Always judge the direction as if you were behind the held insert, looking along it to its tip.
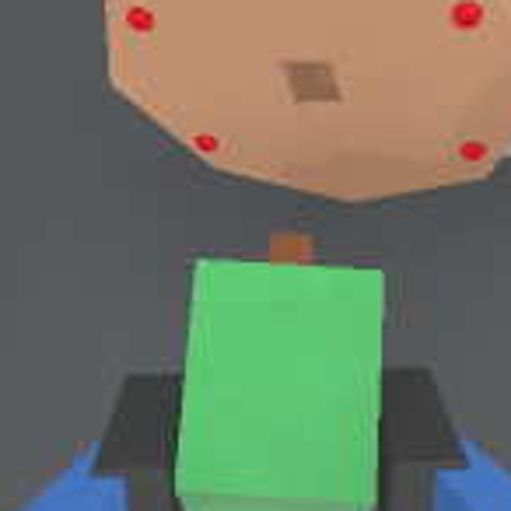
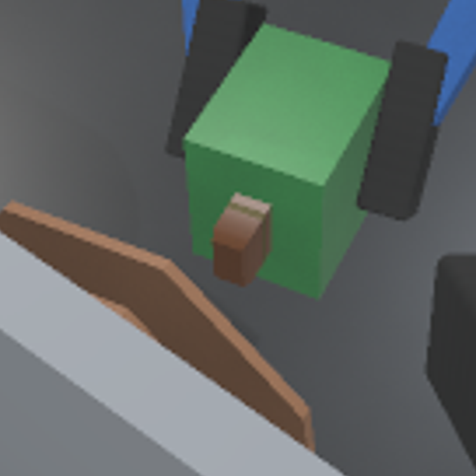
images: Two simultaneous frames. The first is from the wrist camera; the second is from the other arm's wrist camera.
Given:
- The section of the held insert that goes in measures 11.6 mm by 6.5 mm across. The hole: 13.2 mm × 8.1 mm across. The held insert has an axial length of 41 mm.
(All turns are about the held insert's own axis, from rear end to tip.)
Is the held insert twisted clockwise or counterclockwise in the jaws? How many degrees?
clockwise, 1 degree
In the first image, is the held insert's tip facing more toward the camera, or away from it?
away
